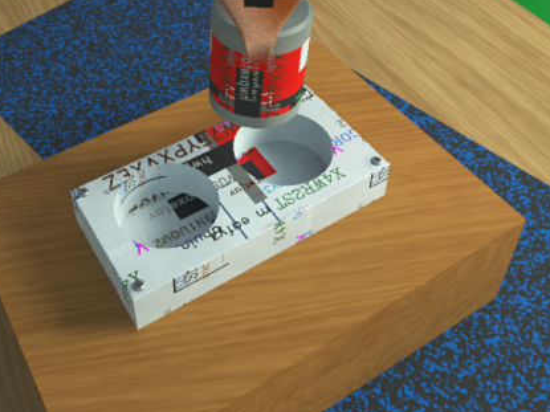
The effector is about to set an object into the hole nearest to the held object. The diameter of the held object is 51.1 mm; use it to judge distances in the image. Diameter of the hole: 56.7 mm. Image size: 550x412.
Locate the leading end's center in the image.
(254, 99)

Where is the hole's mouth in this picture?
(283, 146)

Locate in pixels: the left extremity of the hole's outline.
(233, 144)

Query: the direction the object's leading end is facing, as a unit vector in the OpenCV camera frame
[-0.01, 0.81, 0.59]

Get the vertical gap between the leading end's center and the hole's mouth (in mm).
31.2 mm

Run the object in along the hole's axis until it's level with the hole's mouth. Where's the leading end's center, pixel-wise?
(254, 138)

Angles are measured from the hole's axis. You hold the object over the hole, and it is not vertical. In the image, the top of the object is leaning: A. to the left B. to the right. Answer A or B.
B

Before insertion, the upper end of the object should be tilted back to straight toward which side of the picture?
Left

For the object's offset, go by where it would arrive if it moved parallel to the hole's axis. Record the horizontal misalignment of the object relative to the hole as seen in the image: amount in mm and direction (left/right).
16.9 mm left

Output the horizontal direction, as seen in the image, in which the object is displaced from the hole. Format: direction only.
left

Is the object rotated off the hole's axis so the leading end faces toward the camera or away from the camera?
toward

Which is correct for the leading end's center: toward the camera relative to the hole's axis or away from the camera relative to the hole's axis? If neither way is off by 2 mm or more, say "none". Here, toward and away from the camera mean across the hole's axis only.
away

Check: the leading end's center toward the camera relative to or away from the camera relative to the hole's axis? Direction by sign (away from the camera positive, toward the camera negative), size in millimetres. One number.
5.7

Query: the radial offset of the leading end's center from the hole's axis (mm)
17.8 mm
